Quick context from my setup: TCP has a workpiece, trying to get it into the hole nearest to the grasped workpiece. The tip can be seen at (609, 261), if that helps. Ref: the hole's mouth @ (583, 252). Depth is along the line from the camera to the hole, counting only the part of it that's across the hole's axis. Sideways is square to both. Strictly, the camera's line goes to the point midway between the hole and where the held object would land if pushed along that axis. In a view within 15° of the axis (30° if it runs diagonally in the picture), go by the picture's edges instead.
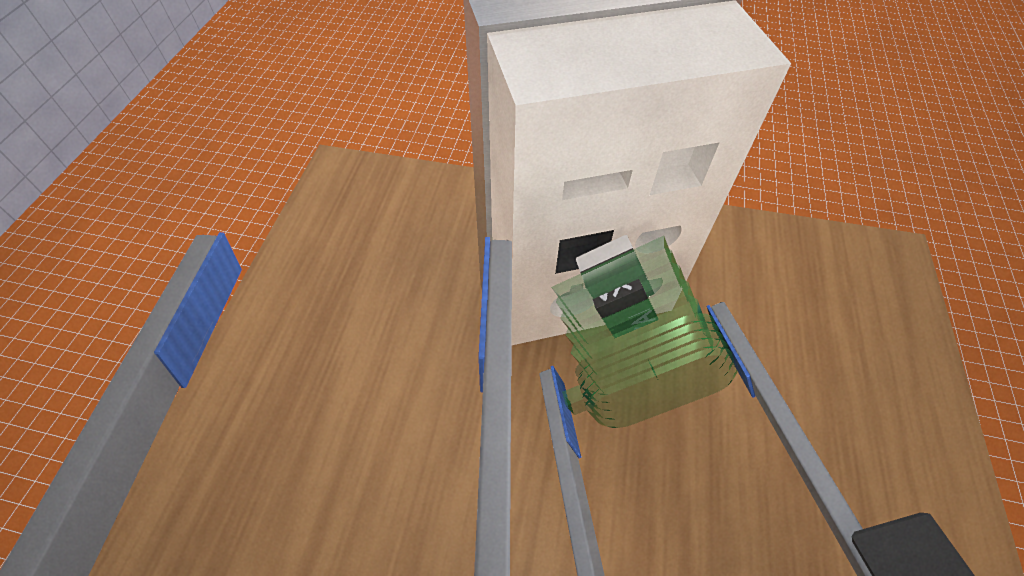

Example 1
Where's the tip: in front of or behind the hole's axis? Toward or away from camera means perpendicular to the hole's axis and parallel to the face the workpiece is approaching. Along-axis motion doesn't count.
In front
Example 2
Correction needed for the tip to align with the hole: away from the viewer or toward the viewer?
Away
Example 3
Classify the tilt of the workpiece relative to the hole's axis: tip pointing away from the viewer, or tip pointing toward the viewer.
Away
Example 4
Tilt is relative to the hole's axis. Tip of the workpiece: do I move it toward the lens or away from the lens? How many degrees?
Toward the lens, 9°
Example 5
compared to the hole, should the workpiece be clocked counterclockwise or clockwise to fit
clockwise
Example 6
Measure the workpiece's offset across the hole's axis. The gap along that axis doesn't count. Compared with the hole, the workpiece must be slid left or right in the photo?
Left
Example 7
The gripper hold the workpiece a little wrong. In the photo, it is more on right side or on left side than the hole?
Right side
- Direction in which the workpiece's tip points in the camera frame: [-0.17, -0.74, 0.65]
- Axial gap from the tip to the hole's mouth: 10.7 mm
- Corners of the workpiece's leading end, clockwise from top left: (576, 257), (625, 234), (639, 264), (594, 285)
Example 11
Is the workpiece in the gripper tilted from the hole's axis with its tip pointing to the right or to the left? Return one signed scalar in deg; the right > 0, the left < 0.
1
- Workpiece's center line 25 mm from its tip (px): (631, 317)
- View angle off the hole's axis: 56 degrees
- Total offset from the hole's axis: 8.6 mm
